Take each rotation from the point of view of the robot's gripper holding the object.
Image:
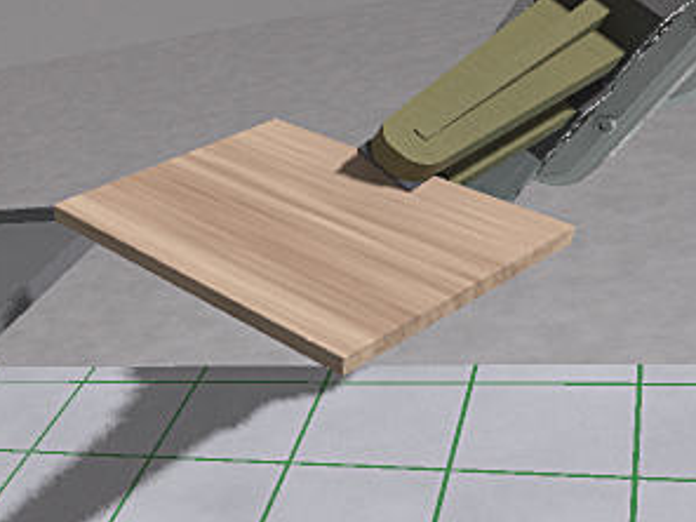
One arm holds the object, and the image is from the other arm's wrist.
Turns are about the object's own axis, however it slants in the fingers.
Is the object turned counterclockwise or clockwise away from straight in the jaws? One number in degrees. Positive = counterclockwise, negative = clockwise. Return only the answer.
-26

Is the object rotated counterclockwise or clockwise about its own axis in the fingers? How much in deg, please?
26° clockwise
